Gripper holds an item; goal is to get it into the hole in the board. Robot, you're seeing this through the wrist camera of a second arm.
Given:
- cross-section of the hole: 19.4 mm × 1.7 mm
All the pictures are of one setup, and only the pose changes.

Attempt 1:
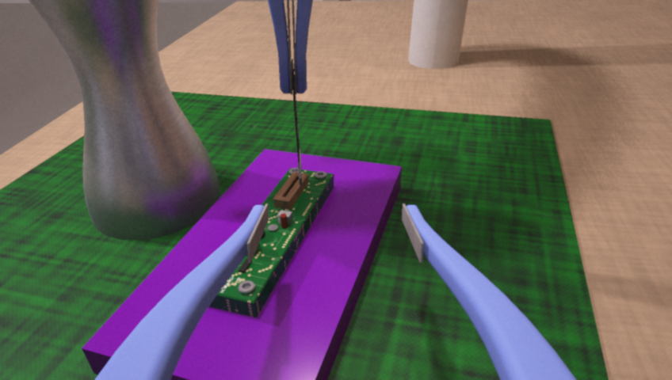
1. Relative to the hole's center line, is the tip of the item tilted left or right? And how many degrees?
1 deg left
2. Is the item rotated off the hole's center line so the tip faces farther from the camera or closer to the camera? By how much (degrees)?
2 deg closer
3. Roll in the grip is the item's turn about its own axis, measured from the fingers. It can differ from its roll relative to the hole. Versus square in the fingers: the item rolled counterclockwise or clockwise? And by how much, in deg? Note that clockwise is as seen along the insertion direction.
0 deg
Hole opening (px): x=291, y=185
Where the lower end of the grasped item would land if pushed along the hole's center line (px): x=301, y=182

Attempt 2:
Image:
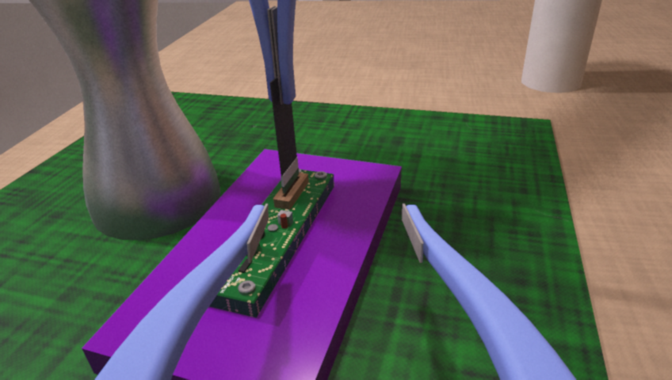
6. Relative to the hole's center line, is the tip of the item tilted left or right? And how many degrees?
0 deg
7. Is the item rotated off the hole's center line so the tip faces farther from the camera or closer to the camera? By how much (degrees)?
0 deg
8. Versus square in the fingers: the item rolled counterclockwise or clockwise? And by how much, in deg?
0 deg
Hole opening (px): x=291, y=185
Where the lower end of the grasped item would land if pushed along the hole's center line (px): x=291, y=185

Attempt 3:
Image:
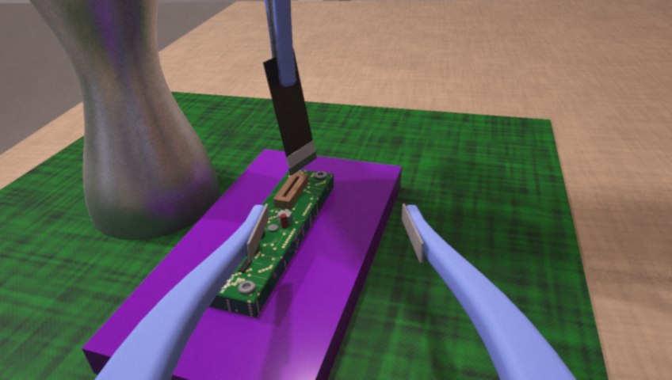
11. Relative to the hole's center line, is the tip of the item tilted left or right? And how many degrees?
7 deg right
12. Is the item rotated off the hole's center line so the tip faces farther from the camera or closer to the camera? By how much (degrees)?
3 deg closer
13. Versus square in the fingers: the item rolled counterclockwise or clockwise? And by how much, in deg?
29 deg counterclockwise
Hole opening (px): x=291, y=185
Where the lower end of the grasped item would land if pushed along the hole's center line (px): x=305, y=181

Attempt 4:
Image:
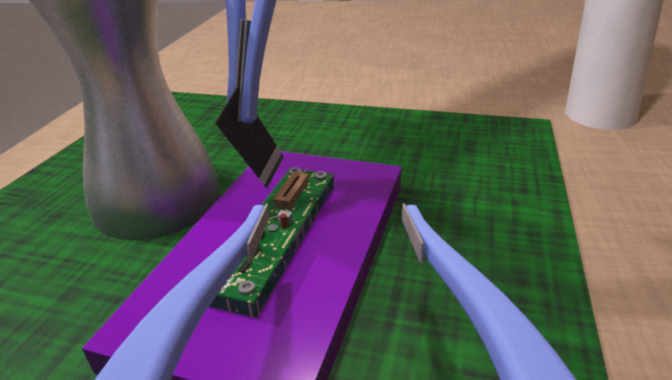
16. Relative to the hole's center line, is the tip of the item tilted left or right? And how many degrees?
16 deg right
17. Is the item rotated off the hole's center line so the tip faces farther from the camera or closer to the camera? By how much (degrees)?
27 deg farther
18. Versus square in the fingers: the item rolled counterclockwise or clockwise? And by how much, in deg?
2 deg clockwise
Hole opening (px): x=291, y=185
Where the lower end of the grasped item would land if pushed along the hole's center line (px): x=276, y=183

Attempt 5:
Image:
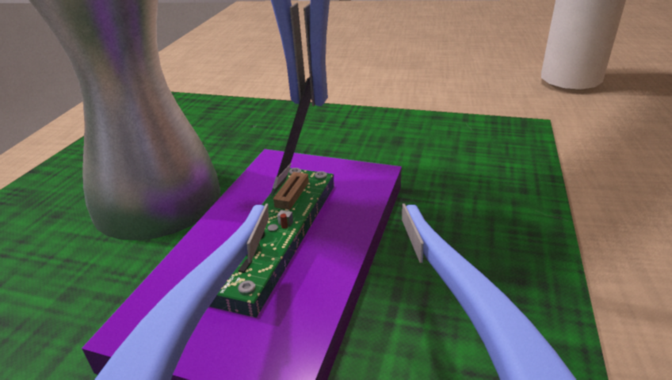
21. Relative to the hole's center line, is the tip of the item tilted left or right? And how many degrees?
21 deg left
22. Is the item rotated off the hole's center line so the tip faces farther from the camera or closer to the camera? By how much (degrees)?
3 deg closer
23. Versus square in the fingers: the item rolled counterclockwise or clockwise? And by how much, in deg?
6 deg counterclockwise
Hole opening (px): x=291, y=185
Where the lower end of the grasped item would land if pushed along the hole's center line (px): x=279, y=201

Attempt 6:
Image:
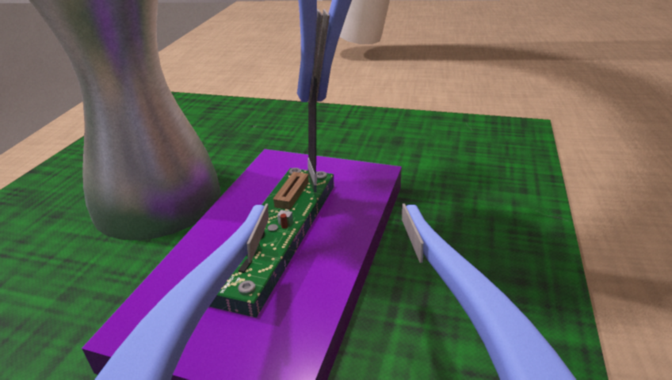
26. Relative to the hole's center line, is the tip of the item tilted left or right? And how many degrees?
4 deg left
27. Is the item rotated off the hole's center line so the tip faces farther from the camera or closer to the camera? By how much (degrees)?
4 deg closer
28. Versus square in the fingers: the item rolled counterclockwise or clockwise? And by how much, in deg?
8 deg clockwise
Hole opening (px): x=291, y=185
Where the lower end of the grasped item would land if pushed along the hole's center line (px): x=312, y=184

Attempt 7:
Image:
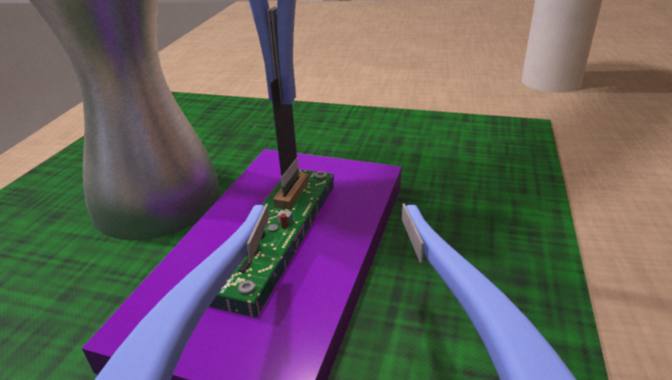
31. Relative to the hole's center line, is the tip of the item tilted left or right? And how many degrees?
0 deg
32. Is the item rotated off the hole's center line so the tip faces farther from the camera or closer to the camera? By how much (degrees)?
0 deg
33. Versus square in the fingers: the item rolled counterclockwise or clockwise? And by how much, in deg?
0 deg
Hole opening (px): x=291, y=185
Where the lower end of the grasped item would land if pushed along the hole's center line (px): x=291, y=185
